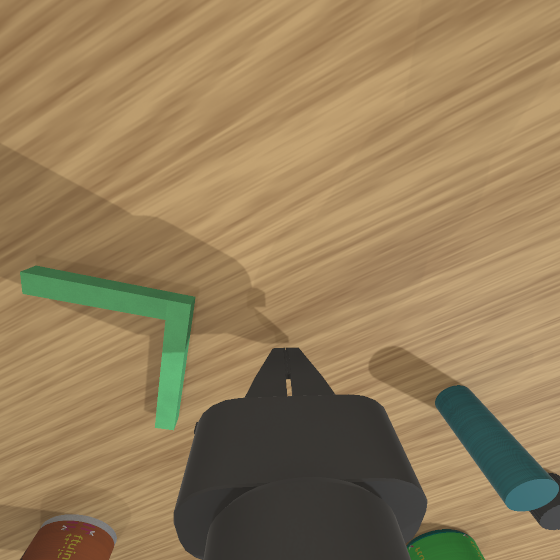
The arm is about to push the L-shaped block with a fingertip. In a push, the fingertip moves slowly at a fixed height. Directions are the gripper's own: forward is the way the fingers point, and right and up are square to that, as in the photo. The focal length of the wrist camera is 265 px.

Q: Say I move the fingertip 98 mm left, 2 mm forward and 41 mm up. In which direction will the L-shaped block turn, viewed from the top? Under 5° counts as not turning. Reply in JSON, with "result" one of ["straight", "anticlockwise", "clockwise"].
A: {"result": "anticlockwise"}

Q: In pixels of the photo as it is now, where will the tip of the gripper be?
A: (133, 301)

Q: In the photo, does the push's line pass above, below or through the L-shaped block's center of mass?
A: Above it
